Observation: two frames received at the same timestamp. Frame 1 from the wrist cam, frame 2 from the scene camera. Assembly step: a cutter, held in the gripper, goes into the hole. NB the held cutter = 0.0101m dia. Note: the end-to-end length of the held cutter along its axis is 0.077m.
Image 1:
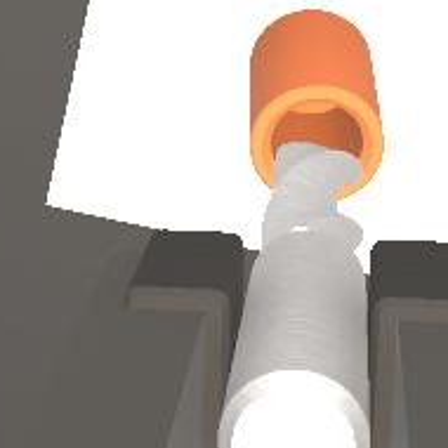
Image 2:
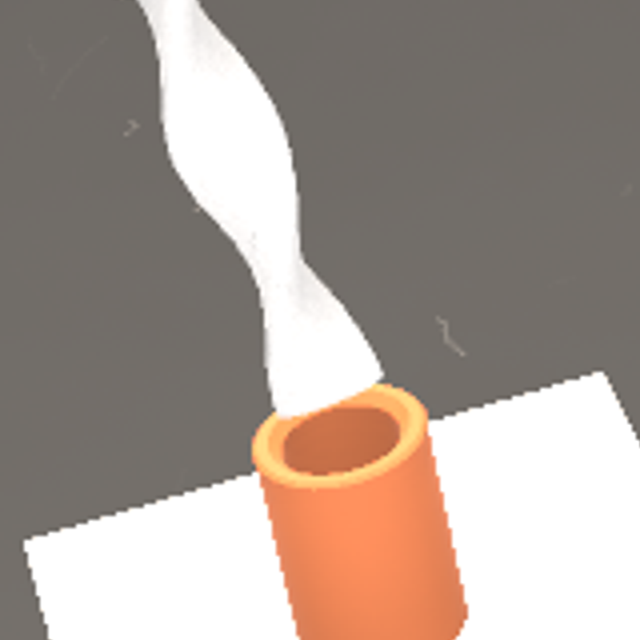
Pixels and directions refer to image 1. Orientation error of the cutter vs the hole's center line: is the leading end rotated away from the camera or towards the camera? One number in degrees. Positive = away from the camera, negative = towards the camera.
16

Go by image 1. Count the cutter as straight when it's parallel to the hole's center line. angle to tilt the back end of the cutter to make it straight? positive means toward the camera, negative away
-16°

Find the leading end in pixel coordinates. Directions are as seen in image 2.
[330, 395]

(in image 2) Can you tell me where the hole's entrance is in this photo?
[338, 431]

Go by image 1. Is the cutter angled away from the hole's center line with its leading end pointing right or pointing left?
right

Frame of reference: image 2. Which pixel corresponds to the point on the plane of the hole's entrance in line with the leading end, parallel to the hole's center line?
[339, 431]

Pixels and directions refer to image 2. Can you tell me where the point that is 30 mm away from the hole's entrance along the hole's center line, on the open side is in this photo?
[275, 152]

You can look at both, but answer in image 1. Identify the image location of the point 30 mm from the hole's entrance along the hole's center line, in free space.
[328, 293]

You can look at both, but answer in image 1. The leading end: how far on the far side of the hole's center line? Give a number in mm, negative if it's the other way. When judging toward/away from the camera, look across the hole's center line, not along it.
0

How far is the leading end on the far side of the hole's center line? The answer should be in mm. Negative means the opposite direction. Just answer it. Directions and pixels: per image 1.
0

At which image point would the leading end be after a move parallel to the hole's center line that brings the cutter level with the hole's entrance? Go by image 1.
[317, 148]

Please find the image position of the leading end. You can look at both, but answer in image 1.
[318, 165]

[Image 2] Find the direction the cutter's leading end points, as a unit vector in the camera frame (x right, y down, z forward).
[0.33, 0.90, 0.29]

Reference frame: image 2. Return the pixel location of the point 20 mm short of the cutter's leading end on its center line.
[250, 198]

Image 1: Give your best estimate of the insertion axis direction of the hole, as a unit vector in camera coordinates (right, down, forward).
[-0.03, -0.55, 0.83]

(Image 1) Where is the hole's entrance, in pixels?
[317, 148]

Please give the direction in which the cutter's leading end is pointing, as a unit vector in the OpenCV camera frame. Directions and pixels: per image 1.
[0.03, -0.30, 0.95]

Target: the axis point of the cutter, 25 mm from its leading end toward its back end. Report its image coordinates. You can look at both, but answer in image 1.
[313, 226]
